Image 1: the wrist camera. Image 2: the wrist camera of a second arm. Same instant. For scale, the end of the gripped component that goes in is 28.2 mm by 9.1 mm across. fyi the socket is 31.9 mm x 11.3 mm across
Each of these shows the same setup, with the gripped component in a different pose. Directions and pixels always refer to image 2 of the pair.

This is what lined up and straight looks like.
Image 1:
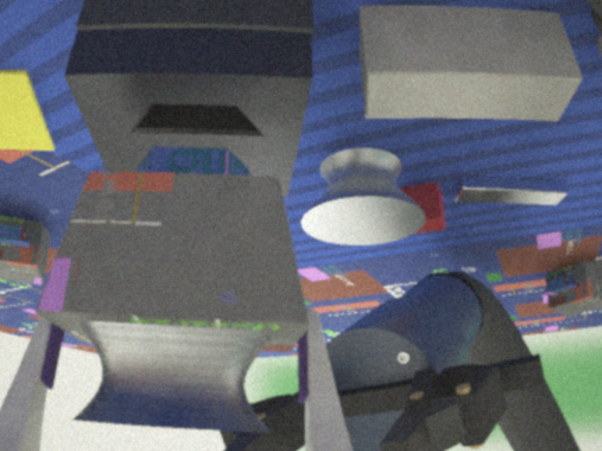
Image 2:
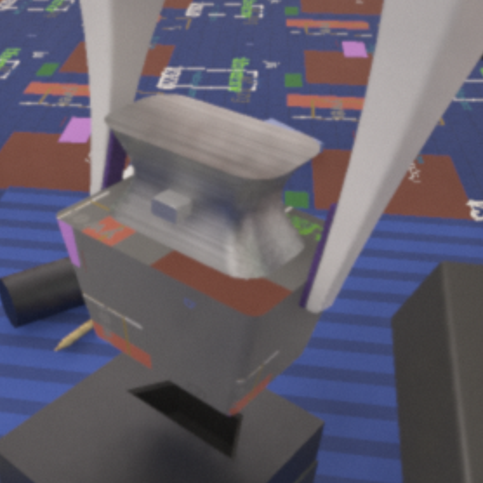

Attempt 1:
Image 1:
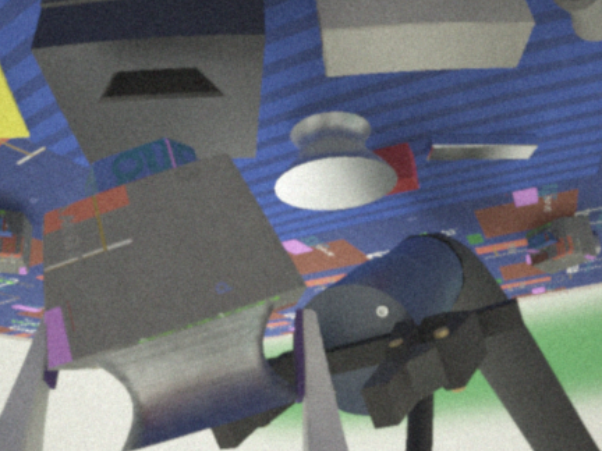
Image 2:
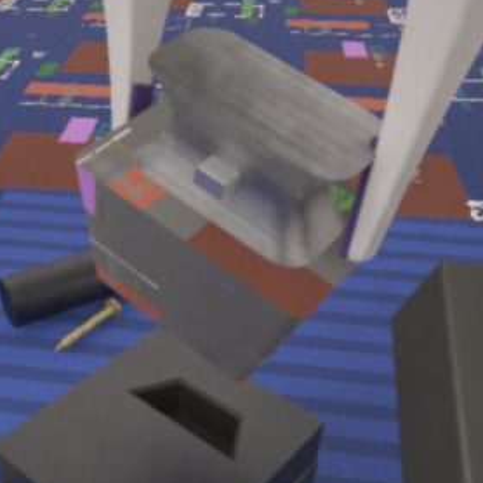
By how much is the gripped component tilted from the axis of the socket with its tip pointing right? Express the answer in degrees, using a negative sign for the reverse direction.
-10
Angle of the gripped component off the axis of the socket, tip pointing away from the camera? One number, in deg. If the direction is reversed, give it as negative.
14
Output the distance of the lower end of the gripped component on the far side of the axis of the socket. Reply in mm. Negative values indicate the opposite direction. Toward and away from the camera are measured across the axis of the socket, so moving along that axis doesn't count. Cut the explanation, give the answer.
6
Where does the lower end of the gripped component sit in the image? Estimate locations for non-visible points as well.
[193, 323]
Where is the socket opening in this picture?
[194, 409]
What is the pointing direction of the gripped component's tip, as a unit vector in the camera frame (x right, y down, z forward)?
[-0.14, 0.57, 0.81]

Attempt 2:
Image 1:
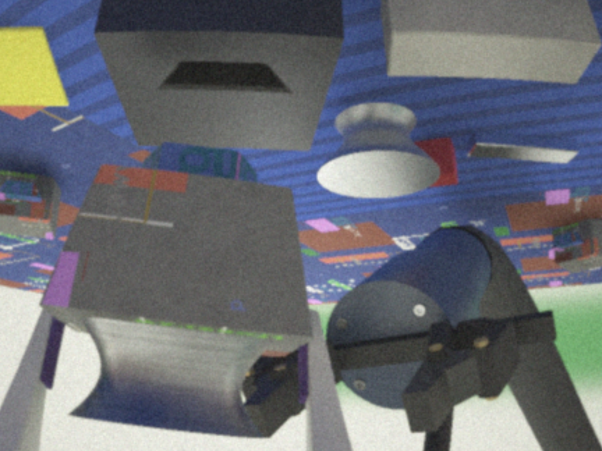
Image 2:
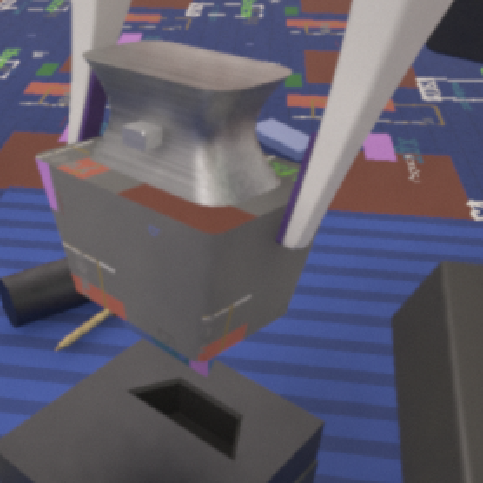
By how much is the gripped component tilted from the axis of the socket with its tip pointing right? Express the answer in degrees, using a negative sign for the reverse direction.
1
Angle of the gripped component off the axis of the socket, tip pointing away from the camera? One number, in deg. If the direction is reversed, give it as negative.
-6
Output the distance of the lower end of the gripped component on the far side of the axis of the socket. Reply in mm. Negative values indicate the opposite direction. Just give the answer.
1
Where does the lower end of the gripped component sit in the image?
[177, 343]
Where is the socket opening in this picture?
[194, 409]
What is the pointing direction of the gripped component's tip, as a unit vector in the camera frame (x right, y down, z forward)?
[0.01, 0.82, 0.57]
